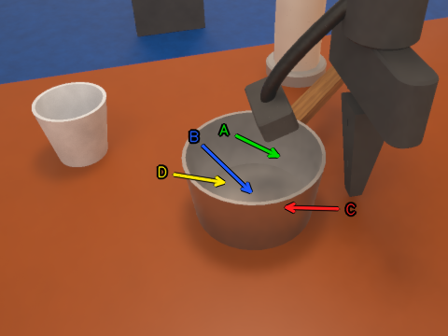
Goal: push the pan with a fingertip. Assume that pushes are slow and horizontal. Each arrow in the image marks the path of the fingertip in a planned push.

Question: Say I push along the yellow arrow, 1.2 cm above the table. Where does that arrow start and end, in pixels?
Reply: From (174, 174) to (223, 182)

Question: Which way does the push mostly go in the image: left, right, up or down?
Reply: right

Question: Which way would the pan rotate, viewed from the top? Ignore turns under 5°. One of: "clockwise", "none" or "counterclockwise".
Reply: none
